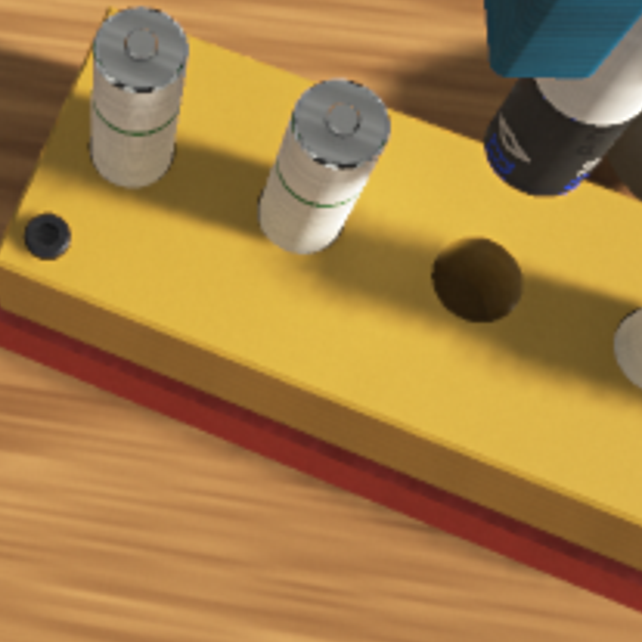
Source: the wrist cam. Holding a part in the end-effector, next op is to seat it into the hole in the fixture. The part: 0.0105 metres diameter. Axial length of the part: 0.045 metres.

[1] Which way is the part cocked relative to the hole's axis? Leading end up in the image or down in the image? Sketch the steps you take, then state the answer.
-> Leading end at [535, 152]
10 mm back along its center line: [572, 100]
If it were straight, that would be at [568, 111]
The difference has a component of 11.4 px up in the image
At about 9.93 px/mm, that's 11.4 / 9.93 = 1.1 mm
Its rear end leans asin(1.1 / 10) = 6° that way, so its leading end points down in the image
So: Down
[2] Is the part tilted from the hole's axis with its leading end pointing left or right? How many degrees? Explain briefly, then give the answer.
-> Leading end at [535, 152]
10 mm back along its center line: [572, 100]
If it were straight, that would be at [568, 111]
The difference has a component of 5.6 px right
At about 10.83 px/mm, that's 5.6 / 10.83 = 0.5 mm
Its rear end leans asin(0.5 / 10) = 3° that way, so its leading end points left
So: Left, 3°
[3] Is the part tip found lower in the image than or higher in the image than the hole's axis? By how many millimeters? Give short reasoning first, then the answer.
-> Leading end at [535, 152], hole at [477, 279]
Gap along the axis ≈ 34.7 mm
Pushed straight in, it lands at [447, 257]
Its miss has a component of 22.2 px up in the image
Scale that way ≈ 7.77 px/mm
Offset = 22.2 / 7.77 = 2.9 mm
So: Higher, 2.9 mm
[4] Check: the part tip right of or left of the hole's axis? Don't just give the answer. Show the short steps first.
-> Leading end at [535, 152], hole at [477, 279]
Gap along the axis ≈ 34.7 mm
Pushed straight in, it lands at [447, 257]
Its miss has a component of 27.8 px left
Scale that way ≈ 8.14 px/mm
Offset = 27.8 / 8.14 = 3.4 mm
So: Left
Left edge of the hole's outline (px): [431, 279]
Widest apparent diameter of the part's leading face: 105 px
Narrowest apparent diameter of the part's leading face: 84 px
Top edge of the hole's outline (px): [472, 236]
